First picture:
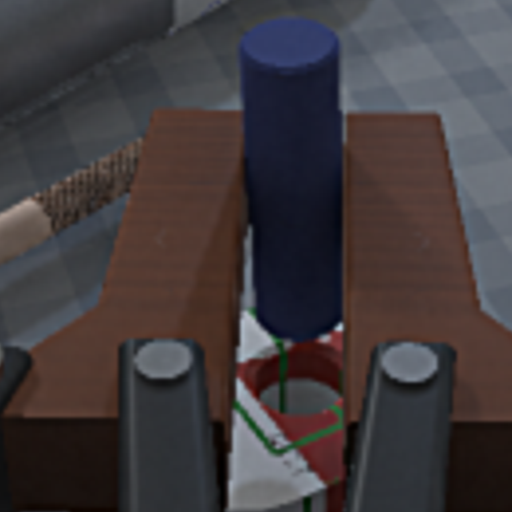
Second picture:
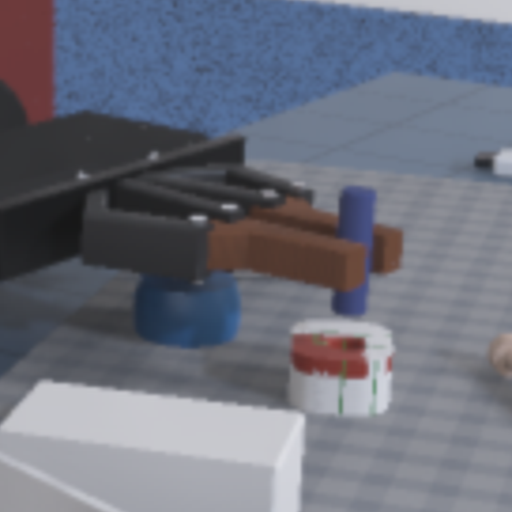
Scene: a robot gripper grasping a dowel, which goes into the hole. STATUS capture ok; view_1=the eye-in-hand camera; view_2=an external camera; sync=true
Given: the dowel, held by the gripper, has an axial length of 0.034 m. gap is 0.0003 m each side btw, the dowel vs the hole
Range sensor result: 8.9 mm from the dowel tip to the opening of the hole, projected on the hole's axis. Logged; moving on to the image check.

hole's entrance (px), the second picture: (346, 343)
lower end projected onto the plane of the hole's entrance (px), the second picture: (346, 343)
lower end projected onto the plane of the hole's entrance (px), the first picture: (300, 377)
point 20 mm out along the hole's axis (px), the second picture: (352, 273)
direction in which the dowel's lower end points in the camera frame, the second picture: [-0.03, 0.95, 0.32]
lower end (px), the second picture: (348, 312)
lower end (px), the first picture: (300, 314)

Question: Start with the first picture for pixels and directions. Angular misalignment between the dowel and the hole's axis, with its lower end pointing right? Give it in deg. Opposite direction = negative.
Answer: +2
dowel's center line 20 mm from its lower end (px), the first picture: (294, 160)
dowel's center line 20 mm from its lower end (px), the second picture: (354, 240)
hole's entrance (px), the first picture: (299, 376)
